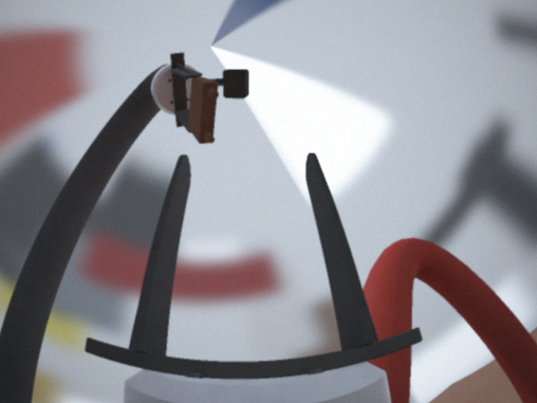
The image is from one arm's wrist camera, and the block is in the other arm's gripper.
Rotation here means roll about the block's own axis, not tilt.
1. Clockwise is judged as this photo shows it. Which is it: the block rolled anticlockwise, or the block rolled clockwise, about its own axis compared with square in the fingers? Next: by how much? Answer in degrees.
clockwise, 8°
